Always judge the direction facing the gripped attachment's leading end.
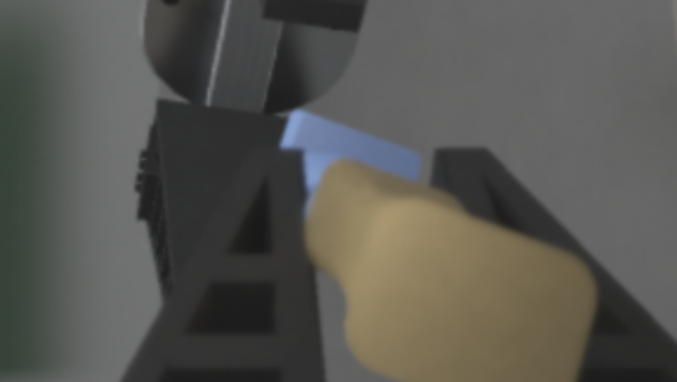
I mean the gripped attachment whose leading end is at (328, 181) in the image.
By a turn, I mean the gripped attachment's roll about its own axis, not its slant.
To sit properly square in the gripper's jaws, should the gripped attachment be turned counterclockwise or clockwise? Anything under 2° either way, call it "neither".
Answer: Clockwise
